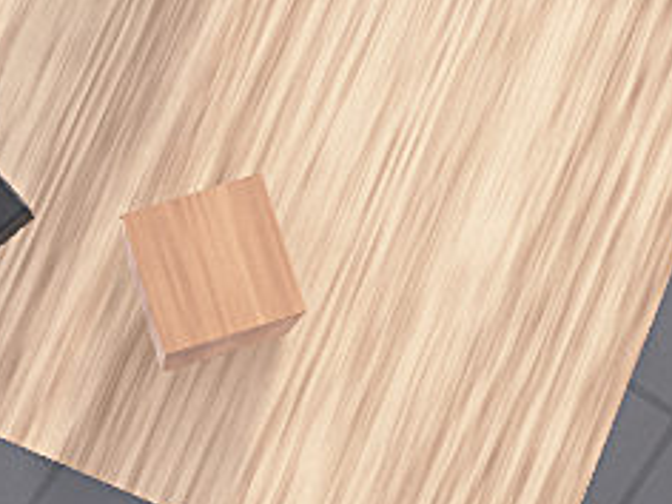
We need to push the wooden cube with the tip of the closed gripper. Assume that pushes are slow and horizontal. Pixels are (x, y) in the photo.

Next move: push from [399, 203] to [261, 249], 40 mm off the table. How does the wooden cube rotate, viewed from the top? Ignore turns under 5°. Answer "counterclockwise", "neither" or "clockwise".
neither
